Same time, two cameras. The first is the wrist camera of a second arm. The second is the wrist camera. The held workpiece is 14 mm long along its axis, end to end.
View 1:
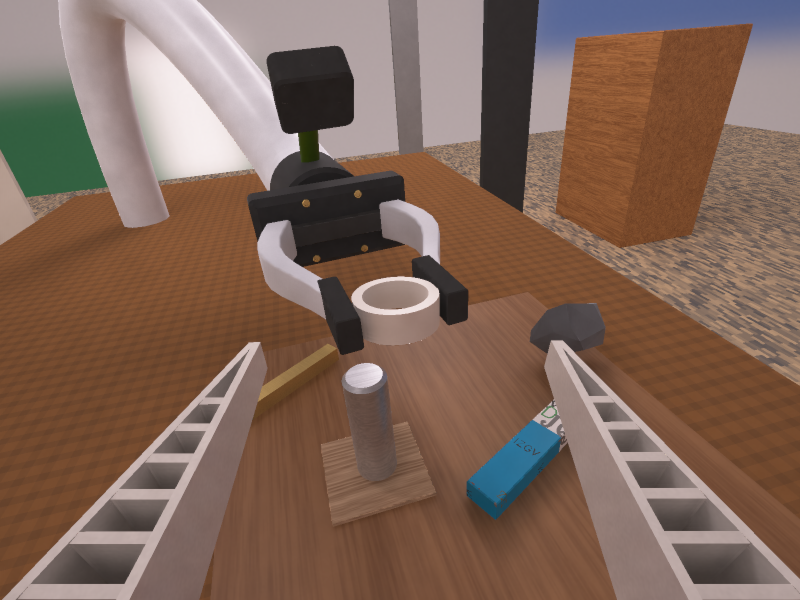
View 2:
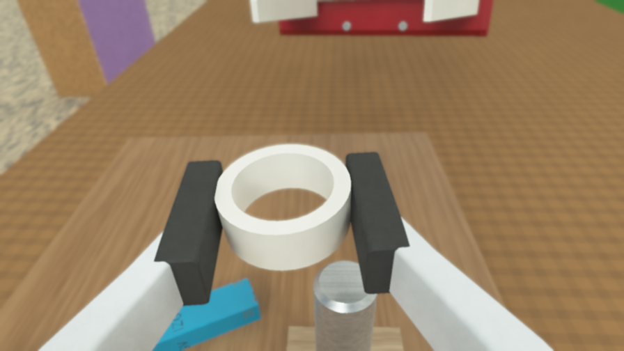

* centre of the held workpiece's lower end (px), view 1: (397, 322)
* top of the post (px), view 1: (363, 375)
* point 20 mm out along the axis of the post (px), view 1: (358, 340)
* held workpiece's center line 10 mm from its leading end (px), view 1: (395, 303)
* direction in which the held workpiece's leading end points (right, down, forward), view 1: [0.06, 0.90, 0.44]
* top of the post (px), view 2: (345, 281)
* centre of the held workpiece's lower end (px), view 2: (287, 219)
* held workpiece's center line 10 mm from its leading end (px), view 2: (284, 195)
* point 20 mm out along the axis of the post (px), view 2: (347, 239)
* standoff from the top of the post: 26.4 mm
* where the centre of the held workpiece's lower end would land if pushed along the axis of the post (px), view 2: (292, 276)
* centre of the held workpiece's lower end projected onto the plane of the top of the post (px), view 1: (401, 368)
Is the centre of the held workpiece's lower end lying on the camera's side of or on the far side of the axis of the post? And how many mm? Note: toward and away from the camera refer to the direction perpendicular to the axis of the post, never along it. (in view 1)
1.1 mm to the far side
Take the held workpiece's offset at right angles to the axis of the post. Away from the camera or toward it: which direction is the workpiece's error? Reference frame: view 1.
Away from the camera.
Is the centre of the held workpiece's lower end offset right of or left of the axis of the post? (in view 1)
right
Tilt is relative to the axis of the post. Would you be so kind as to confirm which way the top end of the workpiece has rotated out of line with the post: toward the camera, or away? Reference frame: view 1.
Away
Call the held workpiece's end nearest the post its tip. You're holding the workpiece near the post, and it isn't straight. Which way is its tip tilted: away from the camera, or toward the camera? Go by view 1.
toward
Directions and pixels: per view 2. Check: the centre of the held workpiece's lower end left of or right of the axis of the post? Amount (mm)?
18.0 mm left
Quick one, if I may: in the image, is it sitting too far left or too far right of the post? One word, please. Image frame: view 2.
left
